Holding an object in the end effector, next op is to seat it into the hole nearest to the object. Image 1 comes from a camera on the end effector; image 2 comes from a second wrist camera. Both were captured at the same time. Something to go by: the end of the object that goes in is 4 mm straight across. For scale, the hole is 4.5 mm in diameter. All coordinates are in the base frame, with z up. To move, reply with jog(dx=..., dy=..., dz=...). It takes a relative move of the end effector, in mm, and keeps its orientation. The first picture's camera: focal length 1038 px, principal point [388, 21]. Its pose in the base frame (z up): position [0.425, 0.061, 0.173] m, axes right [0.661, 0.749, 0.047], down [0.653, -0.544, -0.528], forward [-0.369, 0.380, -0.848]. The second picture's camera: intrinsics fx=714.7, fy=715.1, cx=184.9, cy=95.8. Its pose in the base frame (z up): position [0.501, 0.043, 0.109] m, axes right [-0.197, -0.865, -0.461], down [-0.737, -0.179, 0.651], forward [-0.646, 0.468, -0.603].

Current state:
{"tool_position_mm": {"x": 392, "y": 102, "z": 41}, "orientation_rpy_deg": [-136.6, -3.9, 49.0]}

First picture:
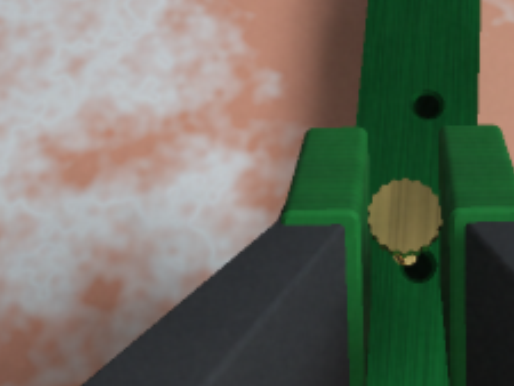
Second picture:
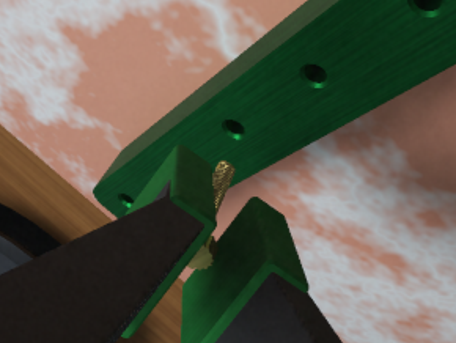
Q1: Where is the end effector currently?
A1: {"x": 392, "y": 102, "z": 41}

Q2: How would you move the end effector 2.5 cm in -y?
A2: jog(dx=0, dy=-25, dz=0)
